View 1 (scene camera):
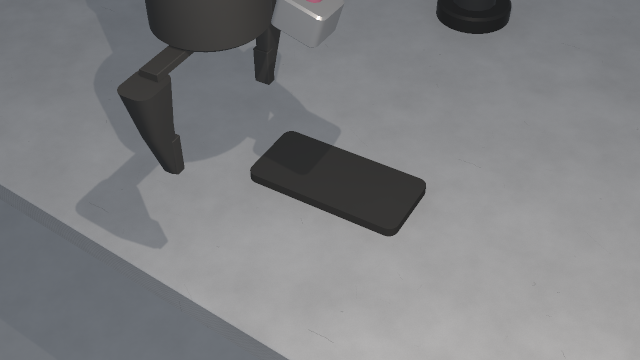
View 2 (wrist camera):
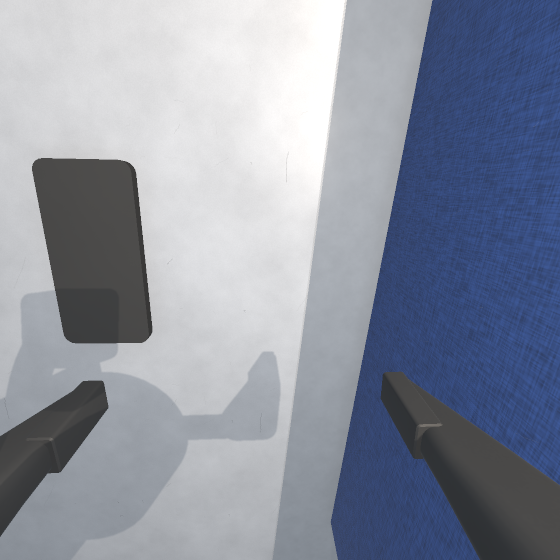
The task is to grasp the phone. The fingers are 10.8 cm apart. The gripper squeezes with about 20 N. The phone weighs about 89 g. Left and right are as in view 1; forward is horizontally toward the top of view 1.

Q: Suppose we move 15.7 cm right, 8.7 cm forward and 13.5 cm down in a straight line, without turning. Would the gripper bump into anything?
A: No.
